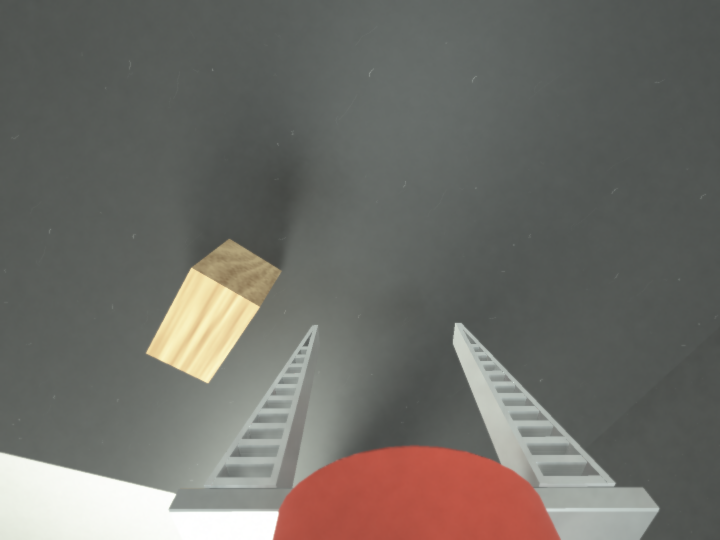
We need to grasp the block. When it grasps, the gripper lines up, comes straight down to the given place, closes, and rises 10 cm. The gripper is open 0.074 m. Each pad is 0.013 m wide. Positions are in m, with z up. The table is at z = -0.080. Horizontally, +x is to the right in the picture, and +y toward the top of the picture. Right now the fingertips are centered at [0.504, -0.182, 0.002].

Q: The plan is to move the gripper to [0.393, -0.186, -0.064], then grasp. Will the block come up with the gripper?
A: Yes

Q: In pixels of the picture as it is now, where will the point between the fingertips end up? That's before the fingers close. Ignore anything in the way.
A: [234, 284]

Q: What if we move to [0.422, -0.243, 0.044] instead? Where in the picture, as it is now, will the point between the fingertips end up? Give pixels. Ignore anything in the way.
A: [227, 482]

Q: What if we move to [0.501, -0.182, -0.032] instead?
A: [378, 302]

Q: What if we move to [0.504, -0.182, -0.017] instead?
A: [384, 315]

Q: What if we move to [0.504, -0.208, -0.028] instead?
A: [382, 338]

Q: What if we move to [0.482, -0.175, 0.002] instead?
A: [345, 322]

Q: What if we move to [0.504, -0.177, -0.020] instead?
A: [384, 305]

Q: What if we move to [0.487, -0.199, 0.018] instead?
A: [355, 379]
